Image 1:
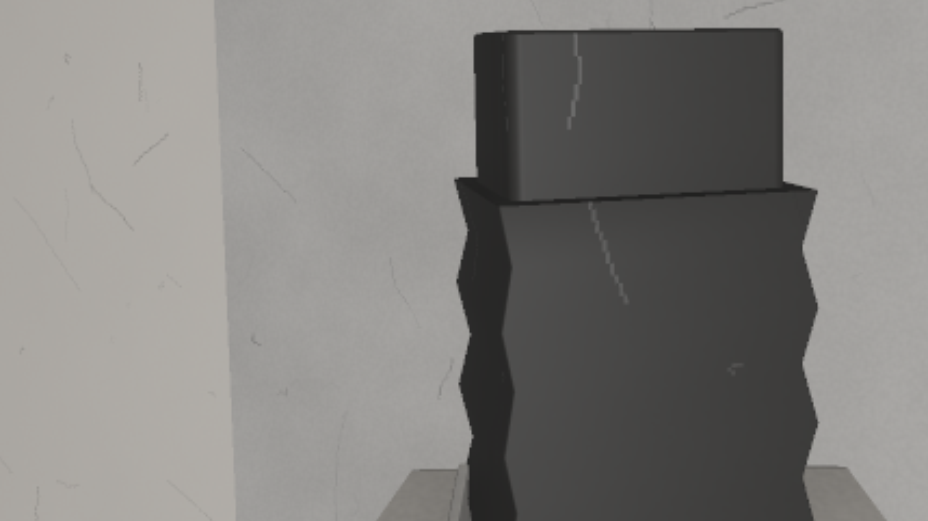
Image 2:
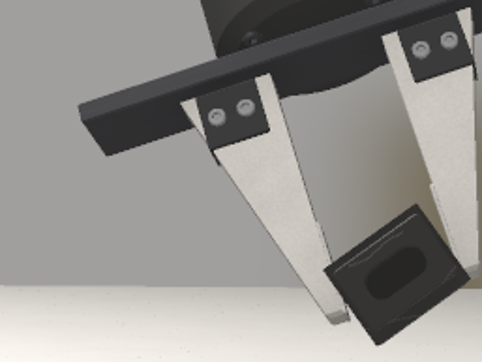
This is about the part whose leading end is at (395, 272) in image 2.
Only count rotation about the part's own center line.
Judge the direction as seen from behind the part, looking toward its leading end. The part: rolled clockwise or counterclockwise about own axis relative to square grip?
clockwise
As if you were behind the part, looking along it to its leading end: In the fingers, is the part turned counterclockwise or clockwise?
clockwise
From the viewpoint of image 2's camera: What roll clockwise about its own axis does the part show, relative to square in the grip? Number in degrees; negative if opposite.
-17
